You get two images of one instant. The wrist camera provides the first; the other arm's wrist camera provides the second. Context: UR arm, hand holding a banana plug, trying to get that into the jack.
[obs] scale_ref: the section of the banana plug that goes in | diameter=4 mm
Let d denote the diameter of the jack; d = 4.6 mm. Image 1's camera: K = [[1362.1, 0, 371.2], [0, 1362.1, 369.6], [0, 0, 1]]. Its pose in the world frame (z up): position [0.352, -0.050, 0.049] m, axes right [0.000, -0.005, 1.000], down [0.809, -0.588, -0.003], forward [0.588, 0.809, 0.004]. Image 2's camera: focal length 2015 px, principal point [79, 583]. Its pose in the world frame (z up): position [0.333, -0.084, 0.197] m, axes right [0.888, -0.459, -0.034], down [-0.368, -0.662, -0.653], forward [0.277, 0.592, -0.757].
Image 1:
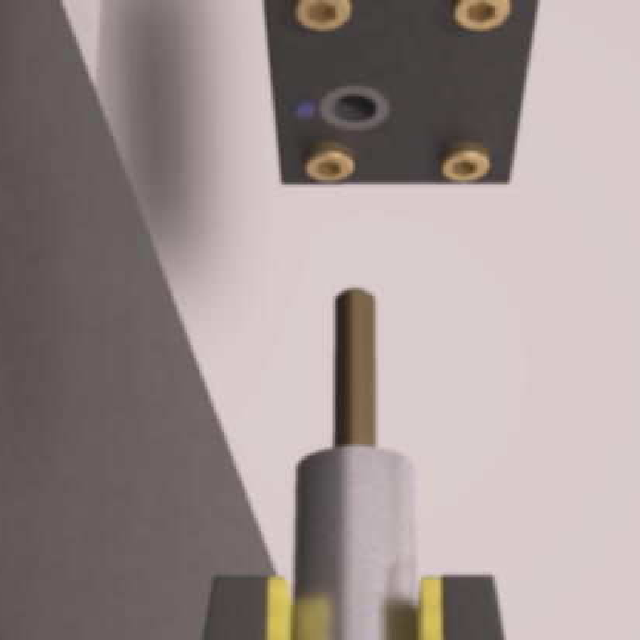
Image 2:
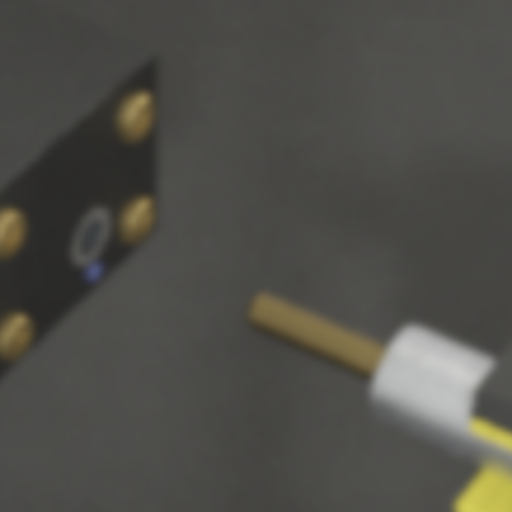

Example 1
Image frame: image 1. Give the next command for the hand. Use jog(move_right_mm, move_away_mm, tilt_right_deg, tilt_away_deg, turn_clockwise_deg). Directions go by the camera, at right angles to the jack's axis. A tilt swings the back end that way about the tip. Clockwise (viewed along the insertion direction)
jog(-0.1, -0.1, 0, 0, 0)

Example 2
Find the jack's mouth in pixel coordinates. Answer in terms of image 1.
[354, 108]

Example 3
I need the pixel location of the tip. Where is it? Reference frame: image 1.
[355, 295]

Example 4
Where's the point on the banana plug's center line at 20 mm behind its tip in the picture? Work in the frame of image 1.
[354, 491]

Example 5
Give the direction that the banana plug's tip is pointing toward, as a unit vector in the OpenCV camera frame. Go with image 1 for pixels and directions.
[0.00, -0.89, 0.46]

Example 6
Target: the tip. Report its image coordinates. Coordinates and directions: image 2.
[253, 308]

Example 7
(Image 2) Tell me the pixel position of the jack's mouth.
[91, 237]

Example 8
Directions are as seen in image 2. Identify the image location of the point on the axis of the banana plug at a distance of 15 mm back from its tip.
[371, 361]

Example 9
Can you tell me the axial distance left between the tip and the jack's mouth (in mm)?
22.1

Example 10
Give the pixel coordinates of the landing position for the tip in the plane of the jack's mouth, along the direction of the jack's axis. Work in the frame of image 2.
[91, 236]

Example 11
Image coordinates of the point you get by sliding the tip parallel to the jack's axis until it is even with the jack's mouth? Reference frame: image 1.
[355, 108]

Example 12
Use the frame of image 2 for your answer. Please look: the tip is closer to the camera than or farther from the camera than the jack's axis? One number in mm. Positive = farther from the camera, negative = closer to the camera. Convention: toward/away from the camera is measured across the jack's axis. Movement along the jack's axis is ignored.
0.0
